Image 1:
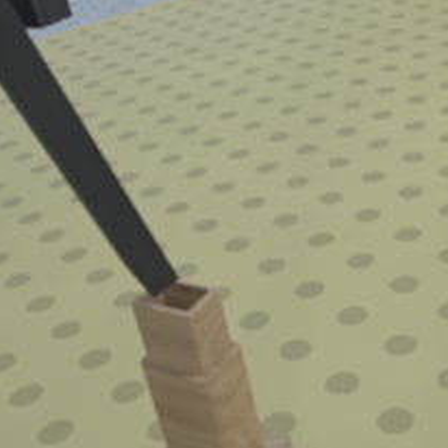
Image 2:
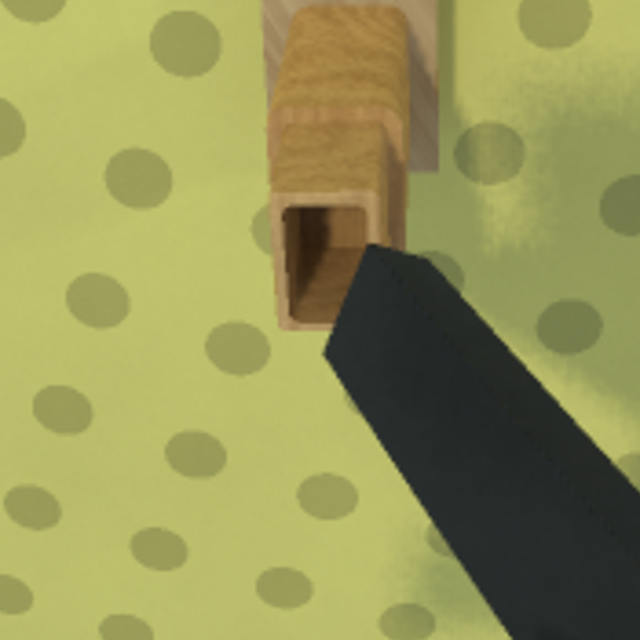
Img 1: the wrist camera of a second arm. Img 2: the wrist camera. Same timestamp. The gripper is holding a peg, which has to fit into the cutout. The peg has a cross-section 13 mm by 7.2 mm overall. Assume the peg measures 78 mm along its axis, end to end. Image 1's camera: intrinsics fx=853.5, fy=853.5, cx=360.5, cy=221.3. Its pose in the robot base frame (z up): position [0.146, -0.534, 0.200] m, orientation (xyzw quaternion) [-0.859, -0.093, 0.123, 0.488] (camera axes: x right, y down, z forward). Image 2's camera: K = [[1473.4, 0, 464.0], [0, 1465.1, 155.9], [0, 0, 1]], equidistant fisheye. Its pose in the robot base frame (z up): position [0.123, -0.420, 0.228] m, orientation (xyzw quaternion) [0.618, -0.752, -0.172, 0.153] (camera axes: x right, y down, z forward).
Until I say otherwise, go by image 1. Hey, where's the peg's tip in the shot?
(152, 273)

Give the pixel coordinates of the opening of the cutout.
(174, 294)

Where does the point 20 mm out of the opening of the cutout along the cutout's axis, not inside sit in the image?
(153, 220)

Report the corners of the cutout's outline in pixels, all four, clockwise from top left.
(137, 300), (161, 279), (211, 289), (187, 311)

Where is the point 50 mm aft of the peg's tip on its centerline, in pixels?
(46, 111)

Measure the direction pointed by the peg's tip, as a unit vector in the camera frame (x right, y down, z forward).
[0.19, 0.62, 0.77]

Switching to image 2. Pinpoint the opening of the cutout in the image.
(327, 265)

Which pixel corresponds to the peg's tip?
(374, 306)

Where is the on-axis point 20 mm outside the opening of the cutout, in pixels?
(314, 371)

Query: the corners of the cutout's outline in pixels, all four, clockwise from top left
(281, 205), (366, 205), (371, 322), (289, 322)

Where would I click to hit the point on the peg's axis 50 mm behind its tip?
(590, 584)

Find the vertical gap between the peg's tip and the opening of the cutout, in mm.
9.9 mm

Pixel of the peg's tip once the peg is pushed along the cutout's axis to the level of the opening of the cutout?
(378, 256)

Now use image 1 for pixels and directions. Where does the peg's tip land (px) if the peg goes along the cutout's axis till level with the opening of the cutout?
(162, 309)

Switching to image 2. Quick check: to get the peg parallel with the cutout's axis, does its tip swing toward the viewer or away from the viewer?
Toward

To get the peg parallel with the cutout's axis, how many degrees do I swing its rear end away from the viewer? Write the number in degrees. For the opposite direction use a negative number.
8.4

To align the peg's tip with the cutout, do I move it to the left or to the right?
Left

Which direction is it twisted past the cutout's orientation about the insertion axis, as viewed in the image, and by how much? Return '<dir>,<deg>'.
clockwise,25.6

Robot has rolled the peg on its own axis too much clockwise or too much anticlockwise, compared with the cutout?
clockwise

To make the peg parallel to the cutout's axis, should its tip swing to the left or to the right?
Right

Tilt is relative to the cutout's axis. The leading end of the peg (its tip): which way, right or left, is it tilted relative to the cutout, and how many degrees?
Left, 19.7°

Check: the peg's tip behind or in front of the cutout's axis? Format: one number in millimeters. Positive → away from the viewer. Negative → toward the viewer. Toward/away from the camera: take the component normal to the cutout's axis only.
-1.7

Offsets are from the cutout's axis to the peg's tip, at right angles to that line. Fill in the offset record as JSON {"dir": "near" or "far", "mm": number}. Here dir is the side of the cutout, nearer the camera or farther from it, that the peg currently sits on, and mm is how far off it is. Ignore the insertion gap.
{"dir": "near", "mm": 1.7}
